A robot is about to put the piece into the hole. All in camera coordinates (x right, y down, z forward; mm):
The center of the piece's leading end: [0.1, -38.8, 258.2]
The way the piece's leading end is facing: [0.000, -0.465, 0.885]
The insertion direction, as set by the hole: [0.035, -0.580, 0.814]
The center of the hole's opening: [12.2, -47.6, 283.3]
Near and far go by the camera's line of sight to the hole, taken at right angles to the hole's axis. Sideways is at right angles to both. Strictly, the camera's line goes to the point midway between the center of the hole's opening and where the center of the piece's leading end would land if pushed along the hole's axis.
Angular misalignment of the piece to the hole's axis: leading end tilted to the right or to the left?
left

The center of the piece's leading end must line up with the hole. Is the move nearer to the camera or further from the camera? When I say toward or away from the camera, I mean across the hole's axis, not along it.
further

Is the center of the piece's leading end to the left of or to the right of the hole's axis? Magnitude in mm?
left, 11.4 mm

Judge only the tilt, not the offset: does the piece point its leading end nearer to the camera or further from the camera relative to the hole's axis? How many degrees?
further, 8 degrees
